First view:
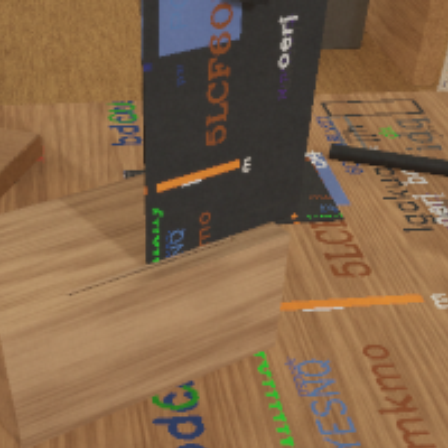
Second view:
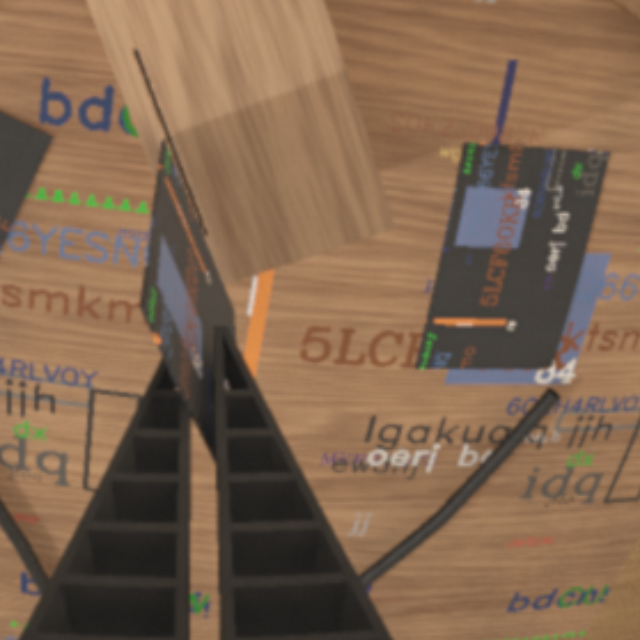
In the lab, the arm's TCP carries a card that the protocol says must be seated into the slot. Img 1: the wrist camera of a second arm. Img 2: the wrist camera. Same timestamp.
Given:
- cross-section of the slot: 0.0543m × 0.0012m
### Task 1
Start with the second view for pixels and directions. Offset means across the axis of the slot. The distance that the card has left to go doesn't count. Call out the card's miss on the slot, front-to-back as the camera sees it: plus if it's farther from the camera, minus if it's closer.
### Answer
+22.4 mm
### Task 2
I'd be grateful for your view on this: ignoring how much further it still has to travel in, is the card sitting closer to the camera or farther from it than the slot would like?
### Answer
farther
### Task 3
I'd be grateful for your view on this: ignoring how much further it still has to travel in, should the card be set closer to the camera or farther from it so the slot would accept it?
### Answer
closer
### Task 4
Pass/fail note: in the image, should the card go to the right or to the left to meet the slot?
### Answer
To the left
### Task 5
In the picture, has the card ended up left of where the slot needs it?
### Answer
No
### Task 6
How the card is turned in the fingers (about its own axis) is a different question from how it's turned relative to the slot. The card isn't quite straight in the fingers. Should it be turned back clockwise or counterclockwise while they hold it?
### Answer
It should be turned back clockwise, 20 degrees.
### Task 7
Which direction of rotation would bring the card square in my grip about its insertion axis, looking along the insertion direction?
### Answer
Clockwise
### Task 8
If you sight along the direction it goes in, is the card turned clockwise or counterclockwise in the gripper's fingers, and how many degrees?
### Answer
Counterclockwise, 20 degrees
